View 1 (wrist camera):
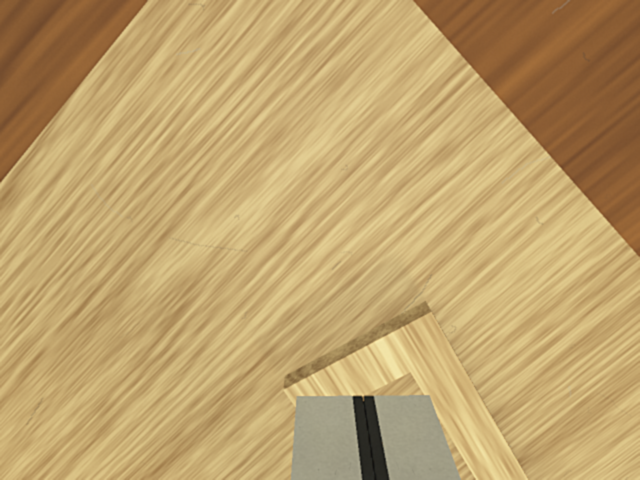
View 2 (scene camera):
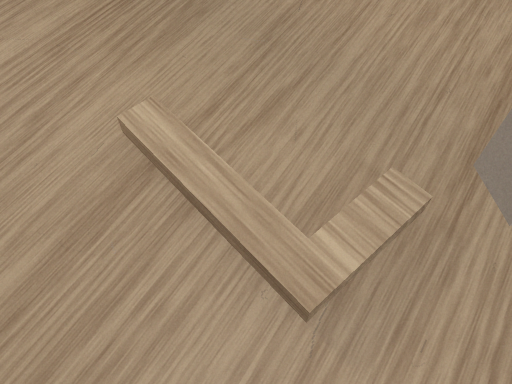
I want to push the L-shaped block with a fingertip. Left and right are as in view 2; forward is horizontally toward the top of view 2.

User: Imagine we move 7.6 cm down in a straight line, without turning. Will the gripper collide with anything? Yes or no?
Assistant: No
